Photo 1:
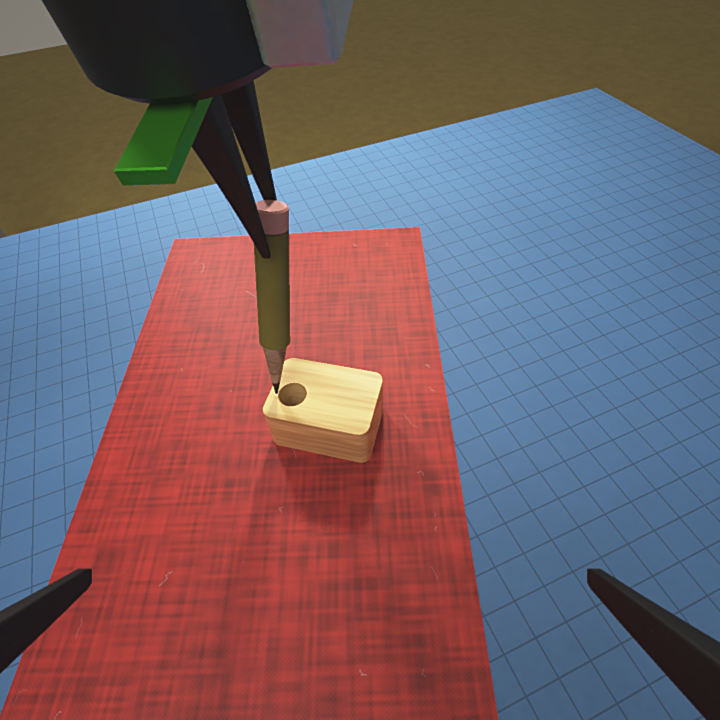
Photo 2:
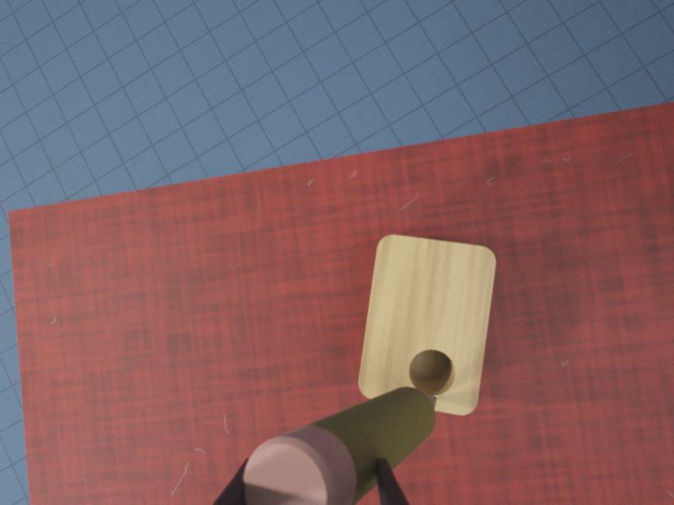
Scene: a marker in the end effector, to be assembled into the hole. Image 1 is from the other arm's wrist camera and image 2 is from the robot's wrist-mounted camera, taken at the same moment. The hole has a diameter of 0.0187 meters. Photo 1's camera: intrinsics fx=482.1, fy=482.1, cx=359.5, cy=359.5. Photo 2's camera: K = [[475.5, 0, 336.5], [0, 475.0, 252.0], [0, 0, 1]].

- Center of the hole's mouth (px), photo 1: (292, 394)
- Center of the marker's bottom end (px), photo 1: (276, 393)
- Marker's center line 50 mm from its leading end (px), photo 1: (274, 327)
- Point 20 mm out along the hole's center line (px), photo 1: (287, 375)
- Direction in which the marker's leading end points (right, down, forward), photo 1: [-0.08, 0.80, 0.59]
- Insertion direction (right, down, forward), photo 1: [0.05, 0.63, 0.77]
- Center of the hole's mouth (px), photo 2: (431, 372)
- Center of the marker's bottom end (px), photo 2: (434, 398)
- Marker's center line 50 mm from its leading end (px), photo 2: (399, 420)
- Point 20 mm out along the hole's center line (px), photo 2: (434, 383)
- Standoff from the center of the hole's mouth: 2 mm
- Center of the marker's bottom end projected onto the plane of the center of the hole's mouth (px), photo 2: (434, 397)
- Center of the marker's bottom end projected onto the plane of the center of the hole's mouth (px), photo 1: (276, 394)
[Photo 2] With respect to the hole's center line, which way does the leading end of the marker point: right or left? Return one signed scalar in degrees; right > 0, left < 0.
15
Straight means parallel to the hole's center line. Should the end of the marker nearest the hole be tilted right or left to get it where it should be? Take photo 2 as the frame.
left
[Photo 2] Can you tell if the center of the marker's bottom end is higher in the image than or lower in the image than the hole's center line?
Lower
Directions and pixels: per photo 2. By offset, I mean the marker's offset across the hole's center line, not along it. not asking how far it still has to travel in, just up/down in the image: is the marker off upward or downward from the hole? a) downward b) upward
a
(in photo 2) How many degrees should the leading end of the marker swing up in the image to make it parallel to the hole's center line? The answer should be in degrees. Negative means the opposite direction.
5
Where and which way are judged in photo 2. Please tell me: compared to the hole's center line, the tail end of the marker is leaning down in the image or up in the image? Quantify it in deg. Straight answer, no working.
Up, 5 degrees
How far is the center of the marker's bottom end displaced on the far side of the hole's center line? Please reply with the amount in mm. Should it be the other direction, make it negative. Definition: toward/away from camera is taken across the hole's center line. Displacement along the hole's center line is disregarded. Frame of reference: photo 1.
3
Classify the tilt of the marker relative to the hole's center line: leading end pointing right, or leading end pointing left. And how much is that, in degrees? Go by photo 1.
Left, 11 degrees
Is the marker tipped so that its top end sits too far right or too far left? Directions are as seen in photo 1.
right
